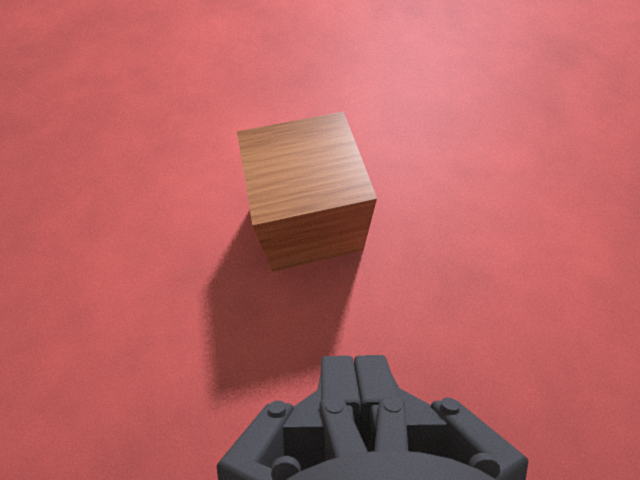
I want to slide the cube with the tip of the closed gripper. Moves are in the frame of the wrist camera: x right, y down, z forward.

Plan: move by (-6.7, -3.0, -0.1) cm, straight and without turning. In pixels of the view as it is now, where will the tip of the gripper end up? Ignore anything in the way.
(160, 297)

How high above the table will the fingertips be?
3.7 cm

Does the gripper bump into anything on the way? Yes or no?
No
